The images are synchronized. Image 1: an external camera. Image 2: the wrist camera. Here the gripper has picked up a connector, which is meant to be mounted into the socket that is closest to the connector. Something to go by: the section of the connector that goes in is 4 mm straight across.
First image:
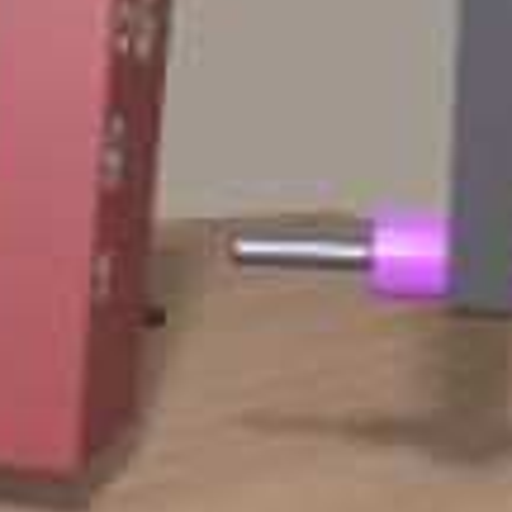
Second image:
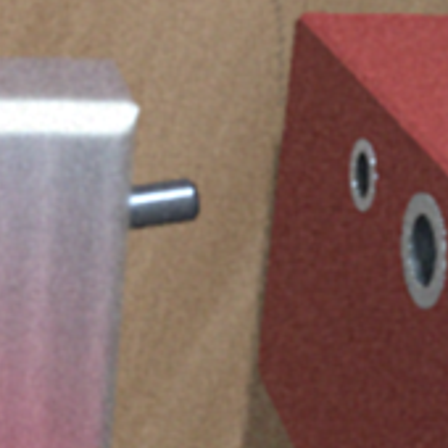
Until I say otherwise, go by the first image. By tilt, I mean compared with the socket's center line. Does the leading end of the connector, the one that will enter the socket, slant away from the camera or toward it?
toward

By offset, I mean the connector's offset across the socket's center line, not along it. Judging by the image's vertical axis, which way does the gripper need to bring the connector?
Down

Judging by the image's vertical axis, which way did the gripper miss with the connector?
Up

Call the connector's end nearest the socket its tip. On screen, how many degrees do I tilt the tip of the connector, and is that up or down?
3.1°, up
